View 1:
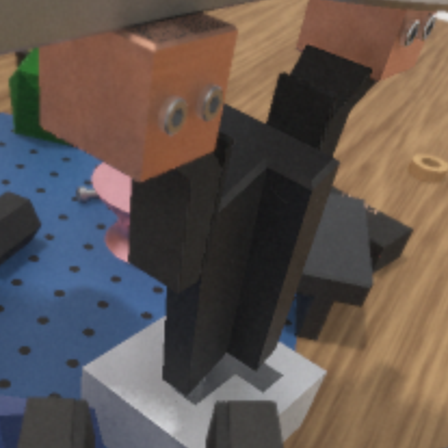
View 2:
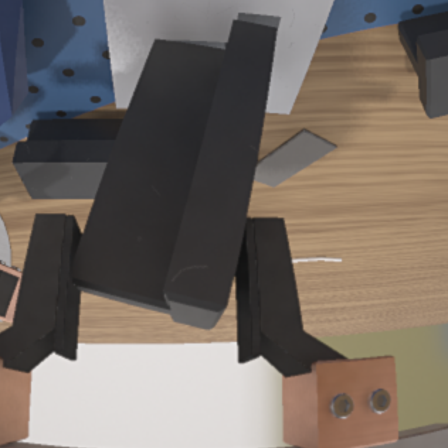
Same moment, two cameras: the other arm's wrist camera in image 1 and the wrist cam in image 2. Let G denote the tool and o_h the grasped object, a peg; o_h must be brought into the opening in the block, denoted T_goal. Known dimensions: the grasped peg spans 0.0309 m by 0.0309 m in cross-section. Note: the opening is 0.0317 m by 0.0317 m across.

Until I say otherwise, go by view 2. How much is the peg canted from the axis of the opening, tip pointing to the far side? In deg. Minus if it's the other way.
-2
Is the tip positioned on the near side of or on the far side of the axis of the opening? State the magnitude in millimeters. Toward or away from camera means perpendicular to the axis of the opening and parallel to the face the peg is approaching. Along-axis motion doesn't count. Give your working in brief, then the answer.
View 2: tip at (212,56), opening at (215,55)
View 1: tip at (205,356), opening at (214,371)
Let g be the gap along the axis, d the offset away from view 2's camera, and s the offset to the right in view 2
s ≈ -0.8 mm
In view 2 it looks 0.2 mm out along the axis: 0.67 g + 0.74 d = 0.2
In view 1 it looks 3.7 mm out along the axis: 0.74 g - 0.19 d + 0.64 s = 3.7
Solving: g = 4.7 mm, d = -4.0 mm
Answer: near side, 4.0 mm
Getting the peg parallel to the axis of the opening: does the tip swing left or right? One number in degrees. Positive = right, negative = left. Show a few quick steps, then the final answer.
Tip at (212,56)
50 mm back along its center line: (166,222)
If it were straight, that would be at (226,223)
The difference has a component of 60.4 px left
At about 4.79 px/mm, that's 60.4 / 4.79 = 12.6 mm
Its tail end leans asin(12.6 / 50) = 15° that way, so its tip points right
Answer: -15
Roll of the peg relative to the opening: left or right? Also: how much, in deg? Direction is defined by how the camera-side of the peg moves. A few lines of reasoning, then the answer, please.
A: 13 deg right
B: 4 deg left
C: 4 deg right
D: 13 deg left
Across its tip, its midline runs from (161,48) to (264,66)
Matched to the opening, that would run from (161,45) to (264,68)
So it's rolled about 4° left
Answer: B
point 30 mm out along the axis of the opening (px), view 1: (236,292)
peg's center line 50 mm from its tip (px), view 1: (225,233)
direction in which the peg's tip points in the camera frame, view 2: [0.26, -0.92, 0.29]
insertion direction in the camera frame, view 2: [0.02, -0.93, 0.38]
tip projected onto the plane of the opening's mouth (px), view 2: (211,45)
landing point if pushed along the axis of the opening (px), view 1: (202,367)
